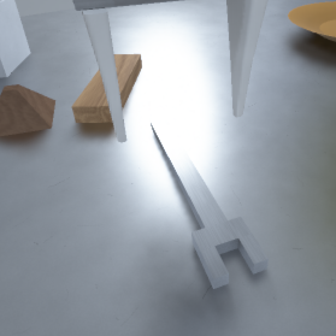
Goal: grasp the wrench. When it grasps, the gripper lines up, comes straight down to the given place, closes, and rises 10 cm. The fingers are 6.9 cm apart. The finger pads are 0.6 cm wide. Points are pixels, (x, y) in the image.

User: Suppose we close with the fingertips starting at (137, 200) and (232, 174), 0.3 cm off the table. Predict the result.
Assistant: It's held firmly, and lifts cleanly.
